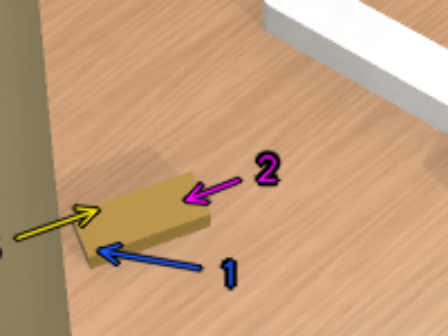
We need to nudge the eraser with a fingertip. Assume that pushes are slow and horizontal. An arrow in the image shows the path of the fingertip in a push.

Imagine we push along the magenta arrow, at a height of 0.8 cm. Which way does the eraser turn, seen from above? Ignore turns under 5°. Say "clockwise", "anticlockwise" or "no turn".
no turn
